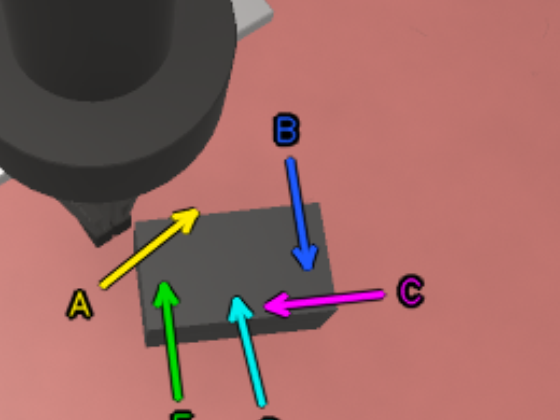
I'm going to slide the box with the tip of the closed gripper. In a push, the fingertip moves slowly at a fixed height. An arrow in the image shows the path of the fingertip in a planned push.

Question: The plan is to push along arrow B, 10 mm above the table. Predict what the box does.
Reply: It slides, and turns clockwise by about 30° (seen from above).

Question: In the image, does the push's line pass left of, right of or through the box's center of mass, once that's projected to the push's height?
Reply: Right of it

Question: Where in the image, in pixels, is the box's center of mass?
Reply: (230, 276)
